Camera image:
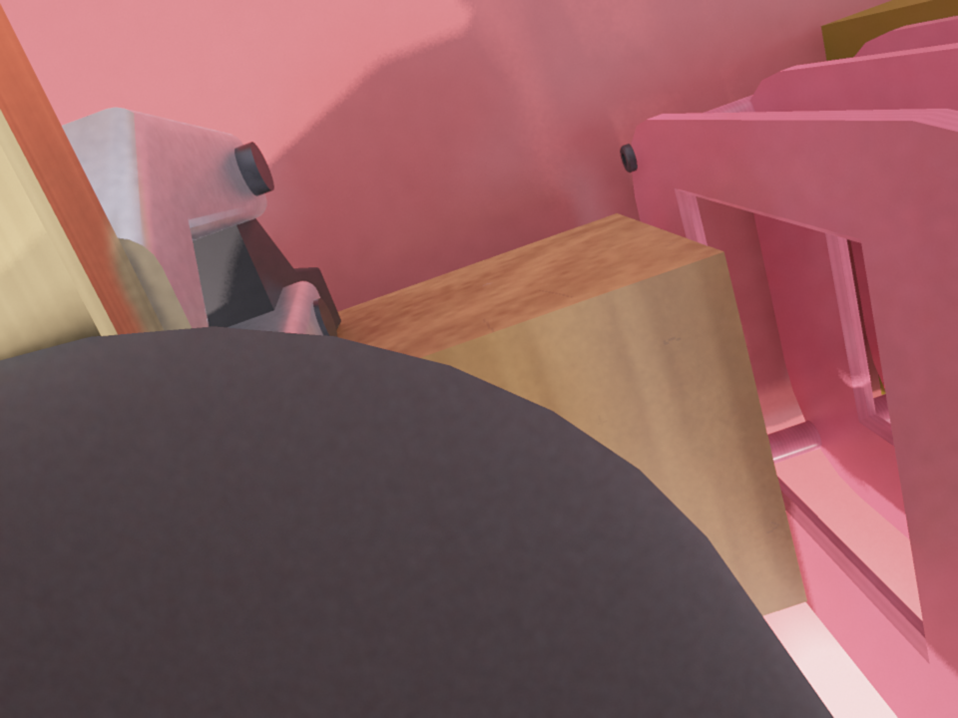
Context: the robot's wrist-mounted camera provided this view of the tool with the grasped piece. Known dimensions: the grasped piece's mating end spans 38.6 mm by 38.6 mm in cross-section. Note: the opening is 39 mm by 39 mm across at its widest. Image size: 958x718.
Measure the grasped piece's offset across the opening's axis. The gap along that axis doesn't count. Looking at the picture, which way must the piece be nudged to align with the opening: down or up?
Down

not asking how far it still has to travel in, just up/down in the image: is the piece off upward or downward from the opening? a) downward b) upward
b

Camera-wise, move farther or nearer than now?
Nearer

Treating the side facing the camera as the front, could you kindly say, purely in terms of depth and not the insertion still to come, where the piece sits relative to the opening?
Behind it

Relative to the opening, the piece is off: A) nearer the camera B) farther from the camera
B
